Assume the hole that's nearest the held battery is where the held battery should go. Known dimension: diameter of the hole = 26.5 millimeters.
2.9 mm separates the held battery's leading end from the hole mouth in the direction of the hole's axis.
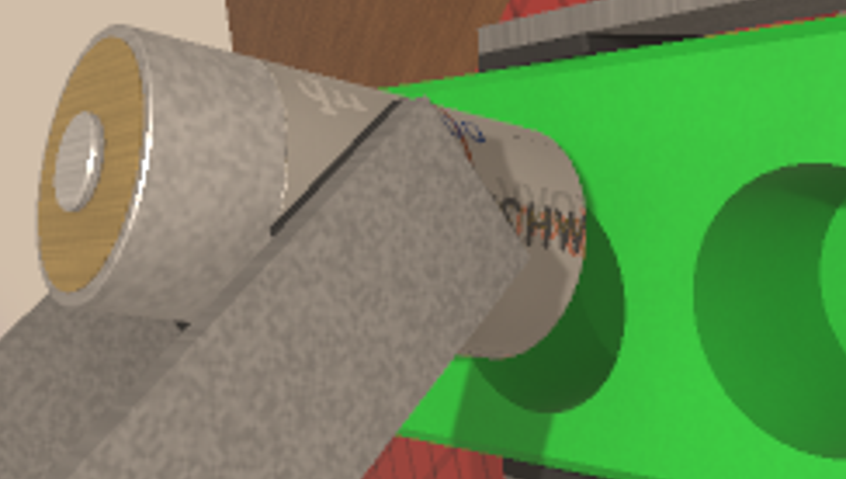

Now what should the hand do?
Tilt the held battery's tail end 13° toward the bottom of the picture and 3° toward the viewer, pivoting on its tip. Move the held battery 6.3 mm toward the bottom of the picture. Then slide it straight in.
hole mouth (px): [532, 295]
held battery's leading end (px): [505, 242]
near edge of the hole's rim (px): [623, 286]
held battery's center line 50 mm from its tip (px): [85, 163]
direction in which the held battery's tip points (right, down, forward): [0.83, 0.18, 0.52]
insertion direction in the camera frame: [0.80, -0.03, 0.60]
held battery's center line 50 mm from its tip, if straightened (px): [96, 285]
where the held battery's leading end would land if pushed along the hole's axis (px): [523, 240]
